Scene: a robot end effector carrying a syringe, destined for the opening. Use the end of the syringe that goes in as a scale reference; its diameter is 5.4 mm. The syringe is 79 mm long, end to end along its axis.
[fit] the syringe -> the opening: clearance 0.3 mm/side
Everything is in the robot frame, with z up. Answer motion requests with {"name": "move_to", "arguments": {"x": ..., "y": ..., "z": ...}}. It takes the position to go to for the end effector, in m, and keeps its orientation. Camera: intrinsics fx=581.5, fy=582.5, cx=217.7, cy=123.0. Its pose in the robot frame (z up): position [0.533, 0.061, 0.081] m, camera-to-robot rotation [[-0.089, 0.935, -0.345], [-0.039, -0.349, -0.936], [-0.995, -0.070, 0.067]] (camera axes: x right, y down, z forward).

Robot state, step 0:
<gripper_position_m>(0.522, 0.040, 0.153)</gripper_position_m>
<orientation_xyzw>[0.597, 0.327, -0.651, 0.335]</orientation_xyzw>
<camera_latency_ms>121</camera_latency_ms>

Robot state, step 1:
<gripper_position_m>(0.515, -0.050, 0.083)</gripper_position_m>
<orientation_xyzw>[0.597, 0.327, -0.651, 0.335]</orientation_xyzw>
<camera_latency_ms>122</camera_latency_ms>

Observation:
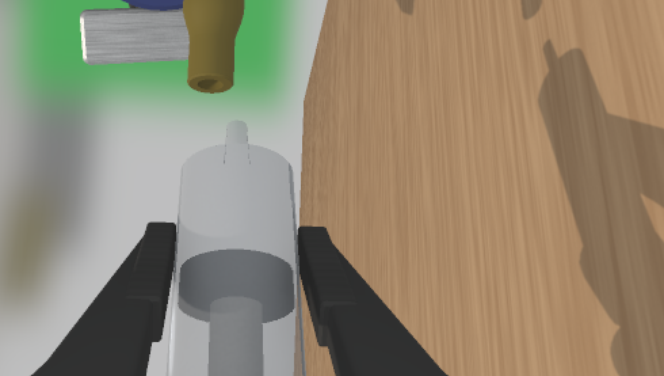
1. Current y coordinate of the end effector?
-0.050
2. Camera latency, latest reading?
122 ms
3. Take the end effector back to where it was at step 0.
{"name": "move_to", "arguments": {"x": 0.522, "y": 0.040, "z": 0.153}}
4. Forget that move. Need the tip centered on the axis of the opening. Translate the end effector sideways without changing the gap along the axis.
{"name": "move_to", "arguments": {"x": 0.515, "y": -0.053, "z": 0.089}}
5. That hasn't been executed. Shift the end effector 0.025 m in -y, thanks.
{"name": "move_to", "arguments": {"x": 0.515, "y": -0.075, "z": 0.083}}
